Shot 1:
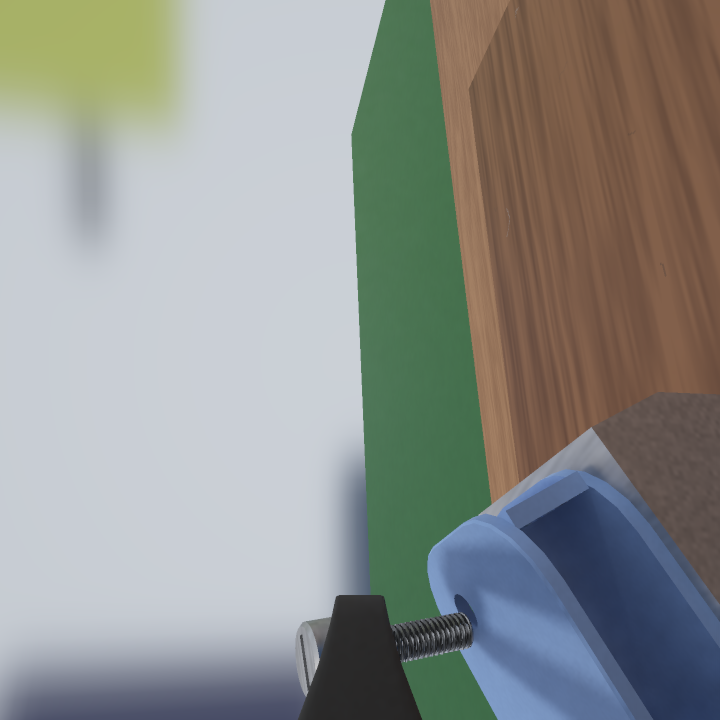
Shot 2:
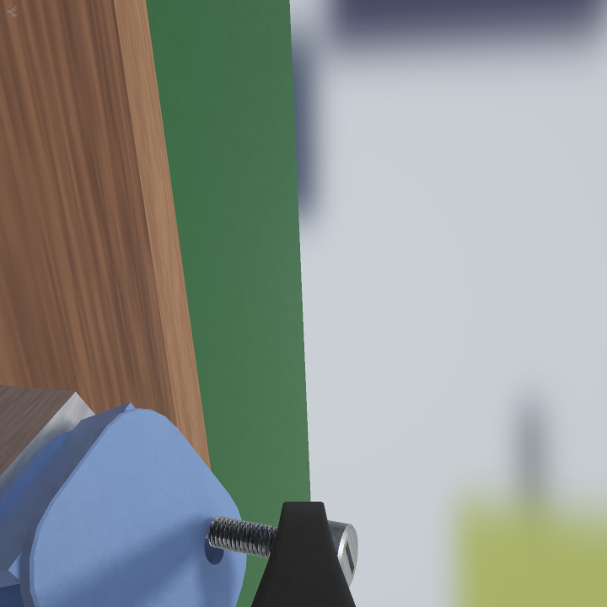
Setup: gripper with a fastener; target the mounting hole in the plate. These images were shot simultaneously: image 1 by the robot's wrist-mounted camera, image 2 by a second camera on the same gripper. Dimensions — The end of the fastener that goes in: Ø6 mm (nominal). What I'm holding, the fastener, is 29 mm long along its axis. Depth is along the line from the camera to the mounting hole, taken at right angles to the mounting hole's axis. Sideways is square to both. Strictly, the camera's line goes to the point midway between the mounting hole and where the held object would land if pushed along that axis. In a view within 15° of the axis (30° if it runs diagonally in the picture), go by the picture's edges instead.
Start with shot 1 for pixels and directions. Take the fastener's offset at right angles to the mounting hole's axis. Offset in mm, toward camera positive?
-2 mm
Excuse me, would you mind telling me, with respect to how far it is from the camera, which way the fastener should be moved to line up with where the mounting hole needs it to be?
Nearer the camera
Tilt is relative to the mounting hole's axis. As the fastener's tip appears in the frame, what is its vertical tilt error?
Tip tilted down
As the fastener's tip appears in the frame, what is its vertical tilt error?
Tip tilted down
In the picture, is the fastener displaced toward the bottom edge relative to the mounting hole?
Yes
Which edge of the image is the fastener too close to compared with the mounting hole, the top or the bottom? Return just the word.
bottom
